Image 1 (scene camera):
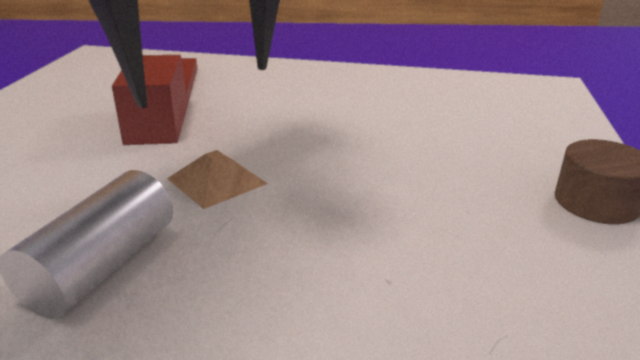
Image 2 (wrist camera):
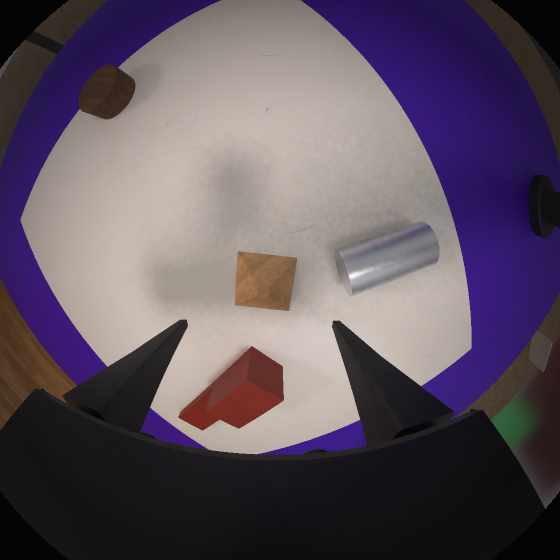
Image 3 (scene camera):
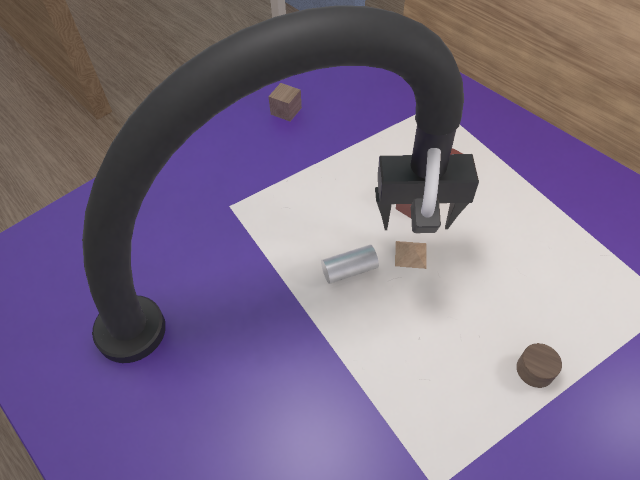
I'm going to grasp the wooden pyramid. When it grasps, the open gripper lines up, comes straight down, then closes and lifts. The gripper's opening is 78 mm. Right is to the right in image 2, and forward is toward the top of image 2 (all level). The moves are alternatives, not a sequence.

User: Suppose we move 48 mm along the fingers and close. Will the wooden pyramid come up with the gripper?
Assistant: No

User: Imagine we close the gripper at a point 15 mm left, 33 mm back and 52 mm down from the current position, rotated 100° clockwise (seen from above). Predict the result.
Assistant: A finger hits the stepped plastic block on the way in.

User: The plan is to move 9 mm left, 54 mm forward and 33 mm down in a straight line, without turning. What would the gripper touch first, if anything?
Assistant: Nothing
